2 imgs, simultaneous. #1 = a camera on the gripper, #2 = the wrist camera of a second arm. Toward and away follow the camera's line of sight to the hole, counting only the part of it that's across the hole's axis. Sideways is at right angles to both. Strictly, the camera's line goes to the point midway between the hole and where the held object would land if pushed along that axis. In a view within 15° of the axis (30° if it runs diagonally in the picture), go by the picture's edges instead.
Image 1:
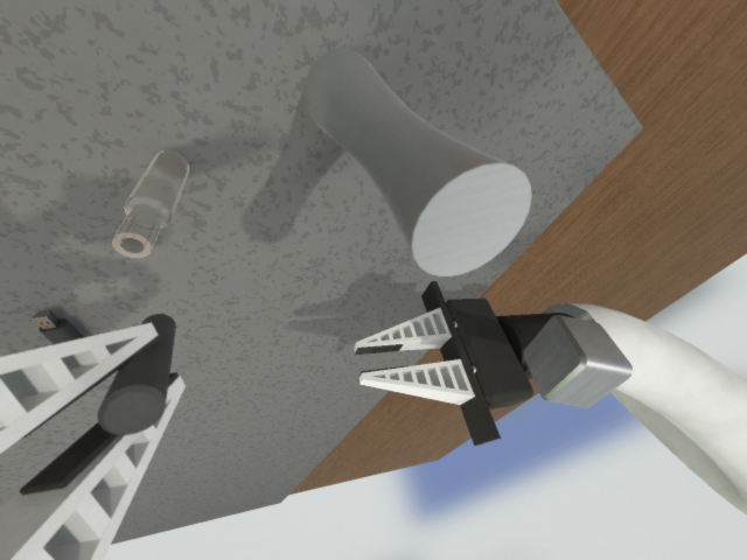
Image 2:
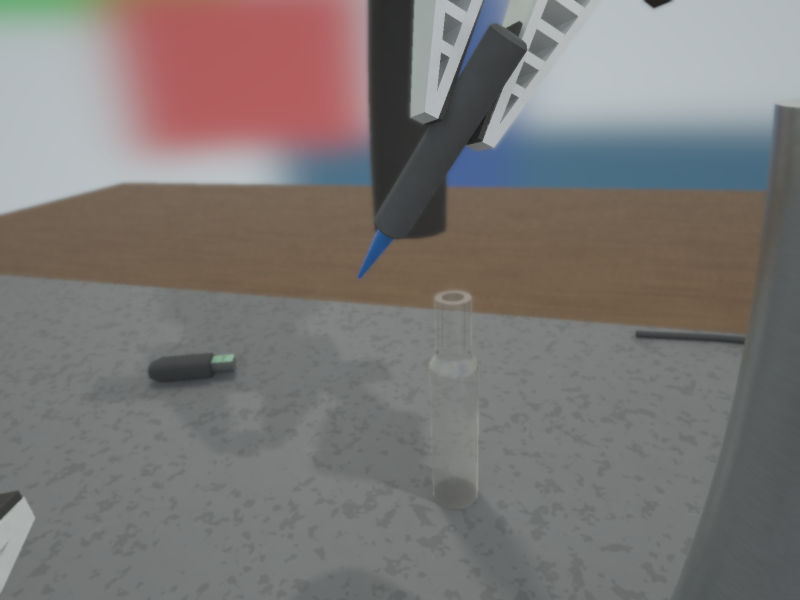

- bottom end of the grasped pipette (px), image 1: (162, 314)
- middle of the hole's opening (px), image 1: (132, 245)
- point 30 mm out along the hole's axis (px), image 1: (105, 300)
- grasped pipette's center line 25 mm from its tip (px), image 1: (157, 331)
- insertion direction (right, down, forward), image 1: [-0.29, -0.67, 0.68]
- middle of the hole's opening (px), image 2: (453, 297)
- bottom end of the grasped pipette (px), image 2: (359, 277)
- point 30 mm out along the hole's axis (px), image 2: (452, 207)
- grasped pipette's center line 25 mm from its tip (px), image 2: (397, 215)
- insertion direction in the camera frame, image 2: [0.05, 0.92, 0.38]
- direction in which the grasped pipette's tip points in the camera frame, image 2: [-0.49, 0.70, 0.51]
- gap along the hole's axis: 10.1 mm
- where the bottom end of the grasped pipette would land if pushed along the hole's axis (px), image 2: (361, 306)
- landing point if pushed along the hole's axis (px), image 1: (167, 298)

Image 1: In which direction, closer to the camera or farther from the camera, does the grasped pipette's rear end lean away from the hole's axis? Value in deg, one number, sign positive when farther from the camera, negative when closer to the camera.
-34

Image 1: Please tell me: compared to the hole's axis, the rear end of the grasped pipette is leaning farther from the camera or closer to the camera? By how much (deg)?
34° closer

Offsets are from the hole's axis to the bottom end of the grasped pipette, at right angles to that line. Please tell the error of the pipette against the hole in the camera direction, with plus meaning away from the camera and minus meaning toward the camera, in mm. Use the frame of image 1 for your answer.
+24.9 mm

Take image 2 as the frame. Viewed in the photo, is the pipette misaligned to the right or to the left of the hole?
Left

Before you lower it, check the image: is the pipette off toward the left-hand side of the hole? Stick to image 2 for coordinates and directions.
Yes
